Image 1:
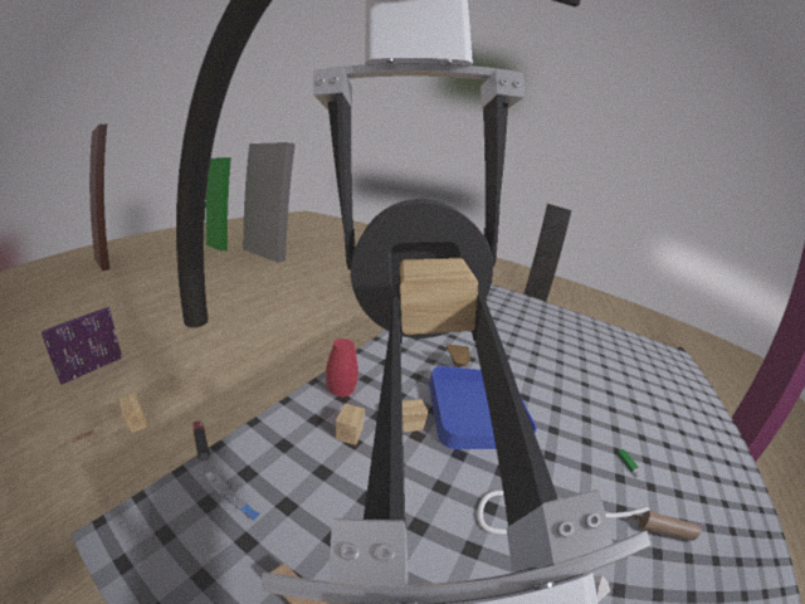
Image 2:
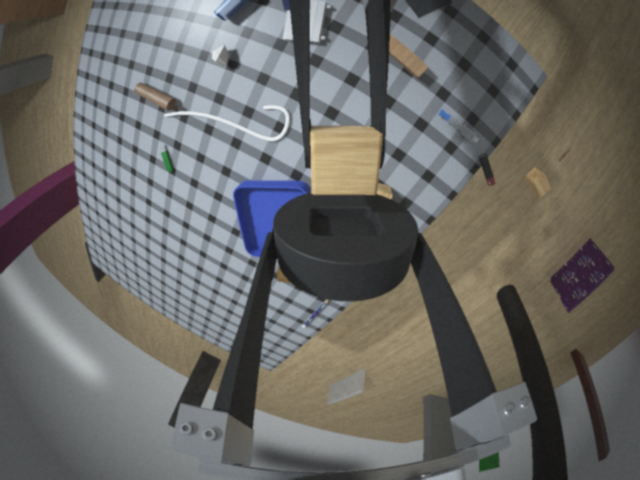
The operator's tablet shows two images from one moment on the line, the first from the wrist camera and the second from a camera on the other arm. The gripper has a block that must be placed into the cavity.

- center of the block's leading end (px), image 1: (432, 282)
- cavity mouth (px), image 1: (424, 270)
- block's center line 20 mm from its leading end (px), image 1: (436, 298)
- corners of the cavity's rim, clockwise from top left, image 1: (390, 245), (458, 243), (456, 294), (392, 296)
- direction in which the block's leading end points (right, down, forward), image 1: [-0.01, -0.40, 0.91]
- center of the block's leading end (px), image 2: (342, 184)
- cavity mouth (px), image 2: (344, 219)
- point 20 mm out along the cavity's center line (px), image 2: (346, 187)
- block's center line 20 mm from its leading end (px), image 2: (344, 148)
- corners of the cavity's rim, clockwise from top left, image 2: (311, 207), (372, 207), (384, 234), (310, 234)
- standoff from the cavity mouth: 21.4 mm
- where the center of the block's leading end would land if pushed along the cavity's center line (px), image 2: (341, 219)
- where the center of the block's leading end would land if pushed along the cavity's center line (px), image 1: (428, 270)
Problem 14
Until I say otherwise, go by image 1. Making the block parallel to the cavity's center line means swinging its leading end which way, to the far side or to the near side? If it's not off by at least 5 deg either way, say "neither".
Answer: neither
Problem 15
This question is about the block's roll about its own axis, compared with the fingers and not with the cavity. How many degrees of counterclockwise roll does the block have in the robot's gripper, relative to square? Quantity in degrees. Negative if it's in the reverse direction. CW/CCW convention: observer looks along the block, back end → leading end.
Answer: 0
